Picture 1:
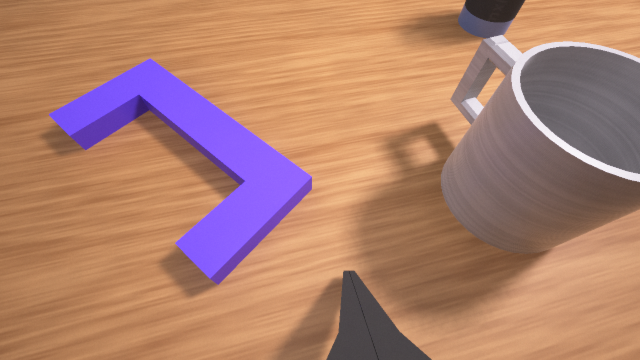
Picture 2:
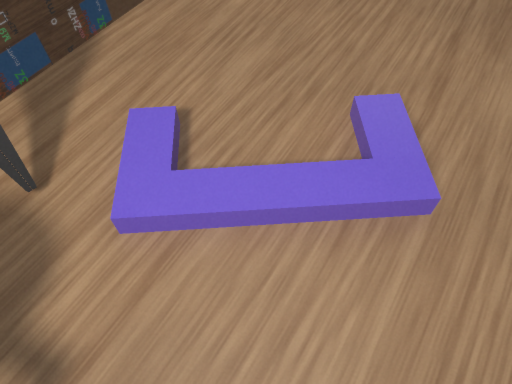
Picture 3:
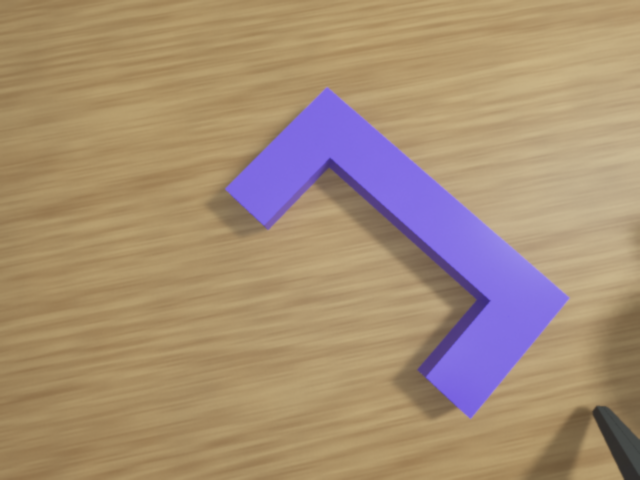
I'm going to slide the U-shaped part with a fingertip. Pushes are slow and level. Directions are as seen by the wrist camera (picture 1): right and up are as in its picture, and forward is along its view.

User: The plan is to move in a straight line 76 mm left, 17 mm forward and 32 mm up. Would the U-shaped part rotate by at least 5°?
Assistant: Yes

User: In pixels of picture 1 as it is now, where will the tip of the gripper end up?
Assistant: [215, 210]

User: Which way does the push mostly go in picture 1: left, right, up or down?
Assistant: left

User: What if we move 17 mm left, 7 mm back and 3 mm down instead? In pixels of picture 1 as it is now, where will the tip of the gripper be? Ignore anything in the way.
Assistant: [316, 284]
